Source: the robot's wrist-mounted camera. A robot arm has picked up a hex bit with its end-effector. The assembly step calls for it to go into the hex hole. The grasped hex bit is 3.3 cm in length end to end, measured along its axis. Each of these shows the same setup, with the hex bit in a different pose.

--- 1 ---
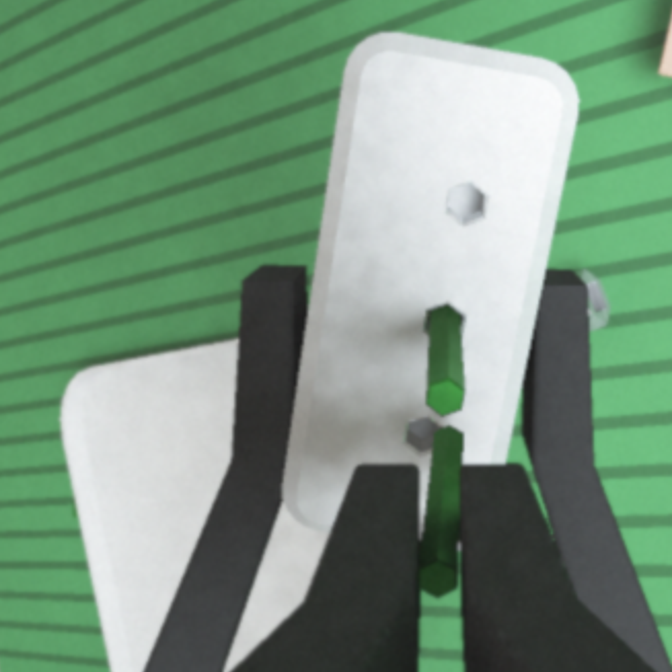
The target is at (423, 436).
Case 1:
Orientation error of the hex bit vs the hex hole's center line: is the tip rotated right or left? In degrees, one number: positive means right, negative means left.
2.4
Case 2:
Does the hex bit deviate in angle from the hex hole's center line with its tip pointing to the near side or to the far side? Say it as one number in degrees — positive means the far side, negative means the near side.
-0.7
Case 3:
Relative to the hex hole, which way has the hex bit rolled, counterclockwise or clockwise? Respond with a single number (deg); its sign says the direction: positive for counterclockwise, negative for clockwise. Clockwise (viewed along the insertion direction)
10.4
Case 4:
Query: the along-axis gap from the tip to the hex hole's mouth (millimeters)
5 mm

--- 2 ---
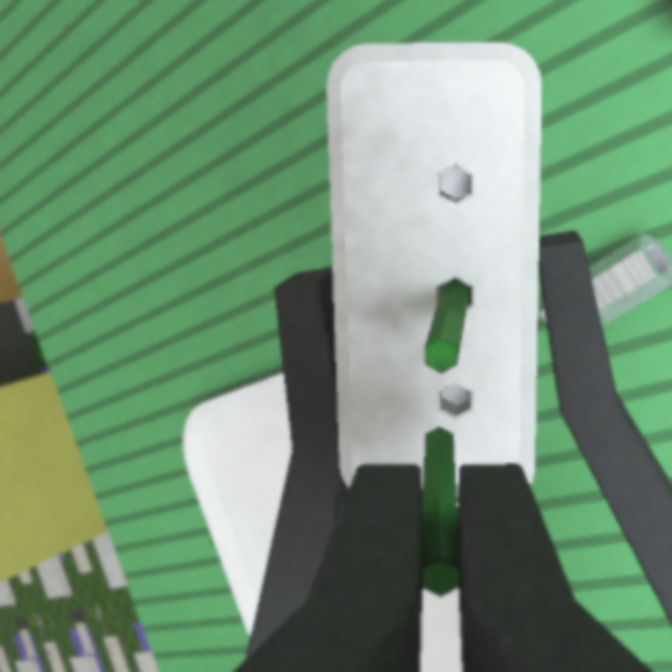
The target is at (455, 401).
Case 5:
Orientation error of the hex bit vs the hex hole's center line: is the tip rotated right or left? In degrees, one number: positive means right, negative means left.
-4.2
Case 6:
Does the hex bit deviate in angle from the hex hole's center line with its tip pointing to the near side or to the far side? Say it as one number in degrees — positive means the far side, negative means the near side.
0.9
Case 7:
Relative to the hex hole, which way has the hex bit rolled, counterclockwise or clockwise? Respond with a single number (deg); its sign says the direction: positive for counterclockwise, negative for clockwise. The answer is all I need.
0.0
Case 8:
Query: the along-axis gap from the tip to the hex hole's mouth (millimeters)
17 mm

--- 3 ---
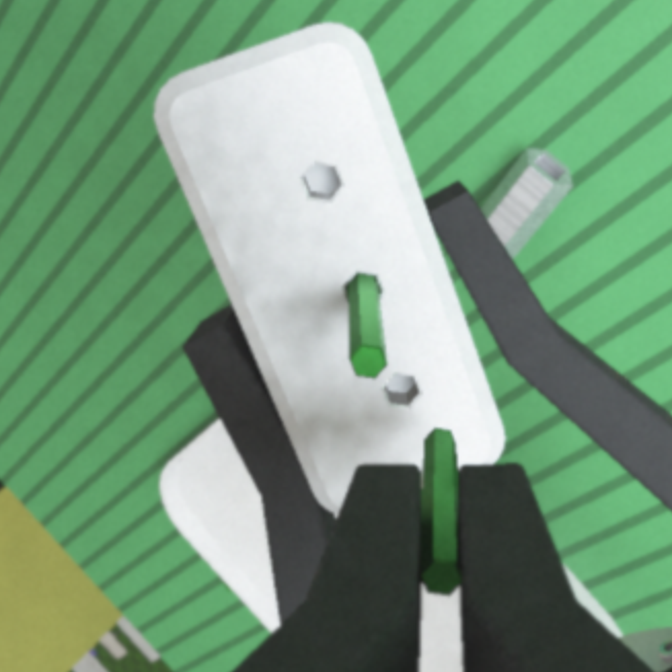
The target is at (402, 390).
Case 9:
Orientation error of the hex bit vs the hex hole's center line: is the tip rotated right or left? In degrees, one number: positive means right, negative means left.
4.8
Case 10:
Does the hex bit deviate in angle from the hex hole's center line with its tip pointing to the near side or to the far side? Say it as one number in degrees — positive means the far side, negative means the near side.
3.5
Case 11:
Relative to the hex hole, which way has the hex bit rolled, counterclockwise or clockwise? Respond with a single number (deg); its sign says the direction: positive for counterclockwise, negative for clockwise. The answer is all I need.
1.4
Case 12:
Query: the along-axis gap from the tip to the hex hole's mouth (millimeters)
14 mm

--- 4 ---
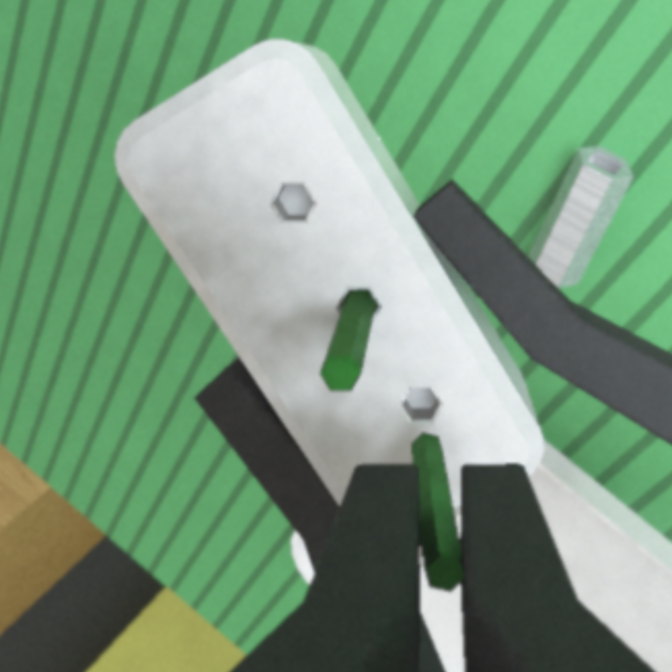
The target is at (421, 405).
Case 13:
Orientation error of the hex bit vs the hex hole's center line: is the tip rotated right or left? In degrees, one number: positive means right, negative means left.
-2.9
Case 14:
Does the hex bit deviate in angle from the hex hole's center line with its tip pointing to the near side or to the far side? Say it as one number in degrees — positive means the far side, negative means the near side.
1.7
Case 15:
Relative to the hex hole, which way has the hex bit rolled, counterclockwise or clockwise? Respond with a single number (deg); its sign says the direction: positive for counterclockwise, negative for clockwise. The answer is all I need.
-16.2
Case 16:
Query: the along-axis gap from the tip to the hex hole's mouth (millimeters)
6 mm

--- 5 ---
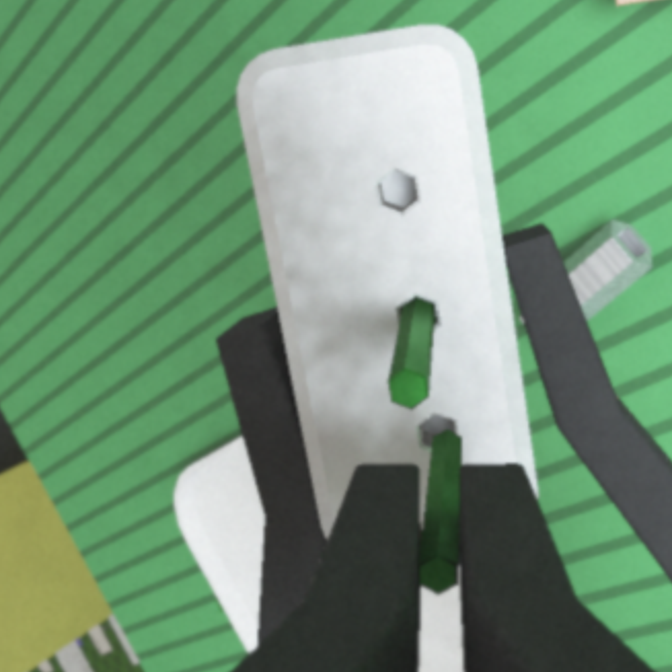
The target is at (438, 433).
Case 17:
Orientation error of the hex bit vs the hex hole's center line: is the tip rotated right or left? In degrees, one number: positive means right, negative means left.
1.3
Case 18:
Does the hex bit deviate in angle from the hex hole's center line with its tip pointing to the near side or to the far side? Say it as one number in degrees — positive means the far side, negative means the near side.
0.7
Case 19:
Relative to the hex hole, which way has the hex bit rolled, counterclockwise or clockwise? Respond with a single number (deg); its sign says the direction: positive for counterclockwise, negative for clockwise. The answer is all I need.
-8.5
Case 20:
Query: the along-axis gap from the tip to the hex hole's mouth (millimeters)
1 mm

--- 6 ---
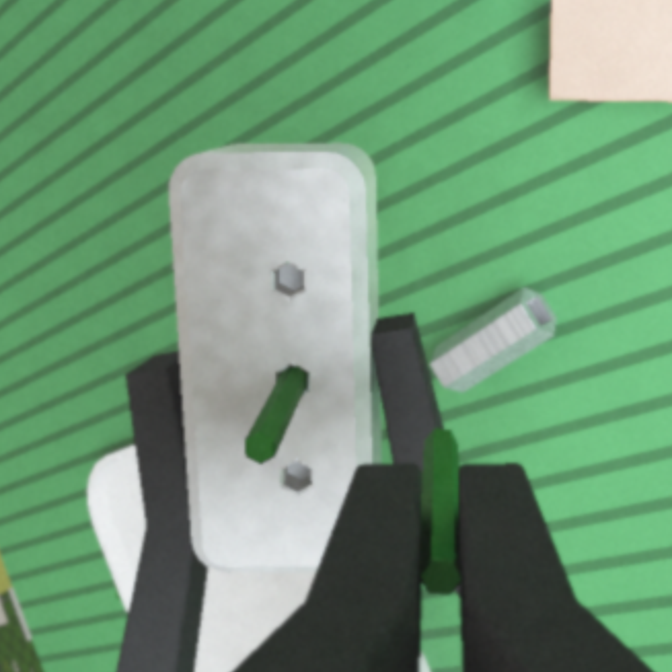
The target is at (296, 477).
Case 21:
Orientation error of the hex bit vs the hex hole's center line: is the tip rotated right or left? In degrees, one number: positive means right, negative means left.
0.0
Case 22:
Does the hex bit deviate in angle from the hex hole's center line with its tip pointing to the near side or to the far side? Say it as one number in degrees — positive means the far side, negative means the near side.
-1.2
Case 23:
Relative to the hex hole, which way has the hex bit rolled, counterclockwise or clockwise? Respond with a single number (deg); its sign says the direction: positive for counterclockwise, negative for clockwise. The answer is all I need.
23.7
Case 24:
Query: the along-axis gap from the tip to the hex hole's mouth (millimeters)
25 mm

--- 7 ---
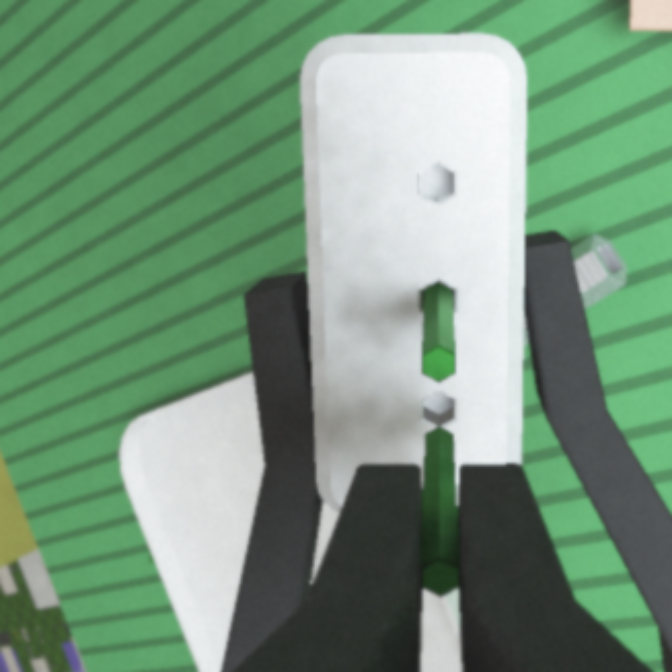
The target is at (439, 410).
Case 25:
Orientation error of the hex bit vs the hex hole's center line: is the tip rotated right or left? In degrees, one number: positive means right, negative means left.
0.0
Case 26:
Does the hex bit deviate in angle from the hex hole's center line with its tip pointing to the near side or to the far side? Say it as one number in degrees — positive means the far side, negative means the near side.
0.0
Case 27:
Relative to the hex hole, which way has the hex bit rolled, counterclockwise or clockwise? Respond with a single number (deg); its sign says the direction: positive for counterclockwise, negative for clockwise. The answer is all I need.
0.0
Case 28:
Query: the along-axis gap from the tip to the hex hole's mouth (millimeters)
11 mm

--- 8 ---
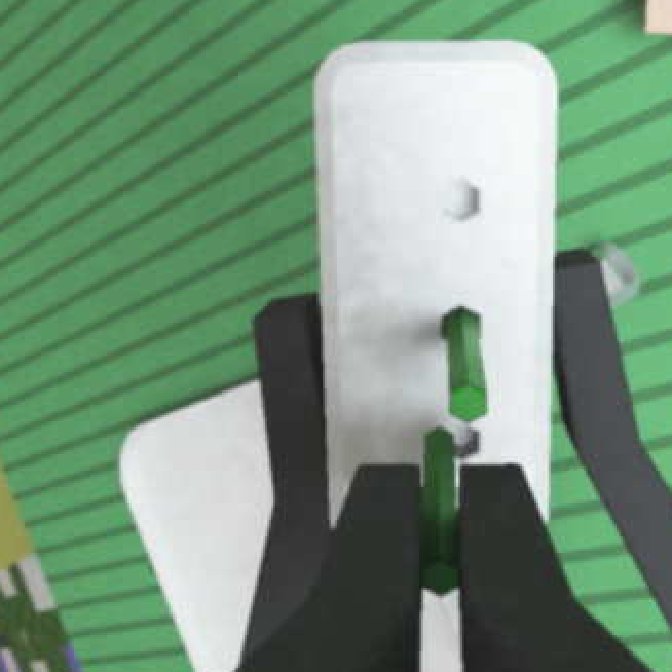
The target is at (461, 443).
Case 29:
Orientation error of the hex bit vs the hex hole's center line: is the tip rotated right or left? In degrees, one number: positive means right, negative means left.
0.0
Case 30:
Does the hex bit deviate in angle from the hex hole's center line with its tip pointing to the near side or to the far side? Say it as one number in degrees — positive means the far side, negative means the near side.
0.0
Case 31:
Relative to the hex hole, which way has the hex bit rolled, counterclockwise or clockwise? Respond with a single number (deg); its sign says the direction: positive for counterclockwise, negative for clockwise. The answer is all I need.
0.4
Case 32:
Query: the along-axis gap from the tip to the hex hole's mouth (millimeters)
2 mm
